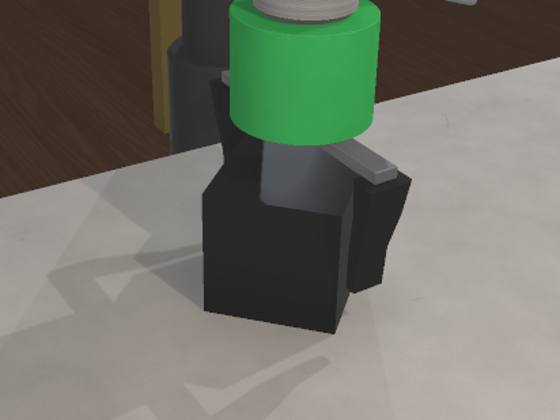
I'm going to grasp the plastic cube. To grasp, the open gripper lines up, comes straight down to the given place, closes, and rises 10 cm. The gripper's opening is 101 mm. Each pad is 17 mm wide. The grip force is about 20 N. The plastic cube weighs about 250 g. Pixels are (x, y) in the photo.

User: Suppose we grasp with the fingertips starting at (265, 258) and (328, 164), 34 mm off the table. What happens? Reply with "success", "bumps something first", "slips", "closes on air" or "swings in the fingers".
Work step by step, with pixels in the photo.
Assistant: Way in: a finger hits the plastic cube at (245, 202).
Answer: bumps something first
